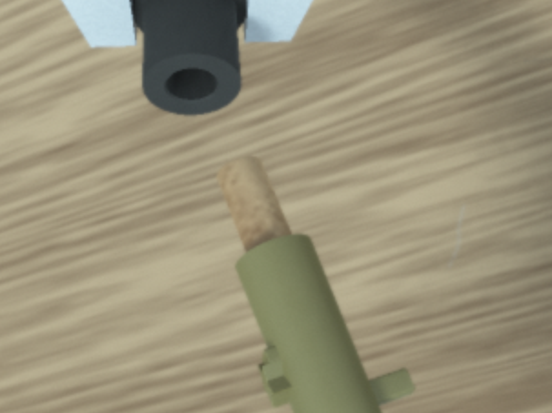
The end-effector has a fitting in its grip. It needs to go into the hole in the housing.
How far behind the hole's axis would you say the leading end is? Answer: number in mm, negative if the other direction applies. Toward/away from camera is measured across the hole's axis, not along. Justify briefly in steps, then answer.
Leading end at (238, 168), hole at (191, 85)
Gap along the axis ≈ 10.7 mm
Pushed straight in, it lands at (234, 100)
Its miss has a component of 16.7 px away from the viewer
Scale that way ≈ 4.66 px/mm
Offset = 16.7 / 4.66 = 3.6 mm
Answer: +3.6
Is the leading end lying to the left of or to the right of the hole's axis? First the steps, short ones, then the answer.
Leading end at (238, 168), hole at (191, 85)
Gap along the axis ≈ 10.7 mm
Pushed straight in, it lands at (234, 100)
Its miss has a component of 41.7 px to the right
Scale that way ≈ 7.62 px/mm
Offset = 41.7 / 7.62 = 5.5 mm
Answer: right
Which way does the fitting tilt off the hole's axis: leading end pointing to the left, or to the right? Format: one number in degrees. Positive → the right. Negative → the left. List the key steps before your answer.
Leading end at (238, 168)
30 mm back along its center line: (332, 400)
If it were straight, that would be at (253, 406)
The difference has a component of 81.2 px to the right
At about 9.32 px/mm, that's 81.2 / 9.32 = 8.7 mm
Its back end leans asin(8.7 / 30) = 17° that way, so its leading end points to the left
Answer: -17
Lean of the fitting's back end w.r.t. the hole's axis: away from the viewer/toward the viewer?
away
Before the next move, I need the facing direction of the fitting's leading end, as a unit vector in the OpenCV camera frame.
[-0.31, -0.81, 0.49]
